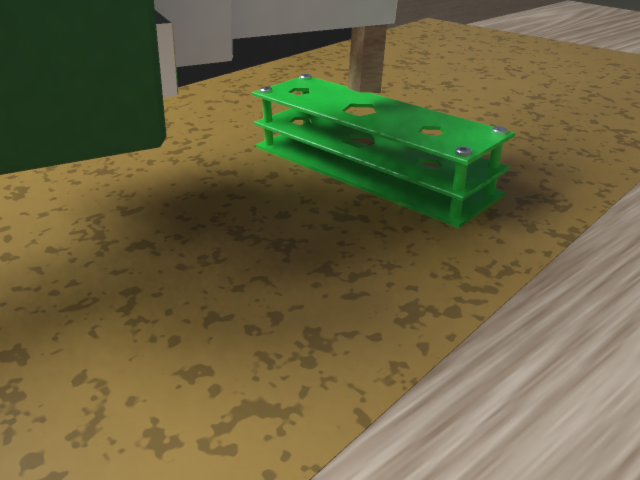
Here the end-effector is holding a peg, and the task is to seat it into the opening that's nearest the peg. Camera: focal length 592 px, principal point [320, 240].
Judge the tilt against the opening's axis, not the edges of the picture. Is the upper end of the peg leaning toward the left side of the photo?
No
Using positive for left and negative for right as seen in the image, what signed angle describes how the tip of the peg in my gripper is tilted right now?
3°
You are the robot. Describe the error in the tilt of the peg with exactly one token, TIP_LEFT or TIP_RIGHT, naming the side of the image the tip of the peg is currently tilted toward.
TIP_LEFT
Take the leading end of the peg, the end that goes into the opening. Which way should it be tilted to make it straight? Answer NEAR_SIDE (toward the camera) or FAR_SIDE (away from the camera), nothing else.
FAR_SIDE
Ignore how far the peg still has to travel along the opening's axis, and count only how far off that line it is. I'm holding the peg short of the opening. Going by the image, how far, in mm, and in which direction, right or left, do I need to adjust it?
2 mm, left
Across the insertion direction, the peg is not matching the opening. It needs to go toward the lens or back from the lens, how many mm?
Toward the lens, 4 mm.
